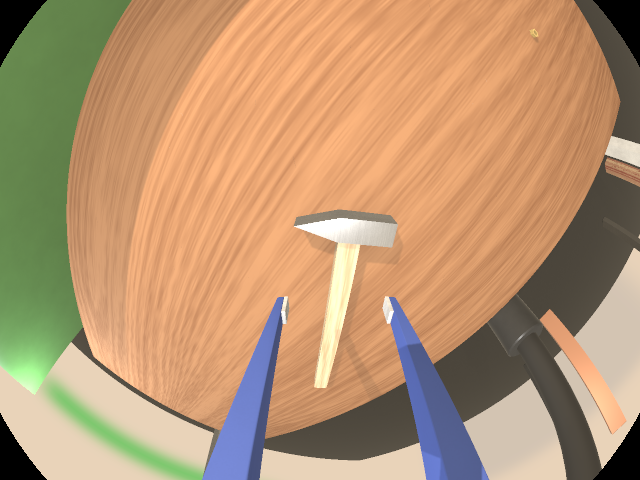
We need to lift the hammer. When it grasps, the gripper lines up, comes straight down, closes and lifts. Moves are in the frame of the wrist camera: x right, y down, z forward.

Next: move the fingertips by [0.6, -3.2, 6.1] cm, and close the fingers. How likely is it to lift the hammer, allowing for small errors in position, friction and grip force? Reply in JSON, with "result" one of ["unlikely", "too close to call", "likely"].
{"result": "likely"}

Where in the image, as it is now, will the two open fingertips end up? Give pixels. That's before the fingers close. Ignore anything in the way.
[304, 248] and [371, 248]

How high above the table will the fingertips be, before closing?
0.6 cm

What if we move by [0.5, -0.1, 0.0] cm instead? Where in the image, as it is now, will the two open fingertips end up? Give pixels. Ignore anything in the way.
[296, 300] and [390, 300]
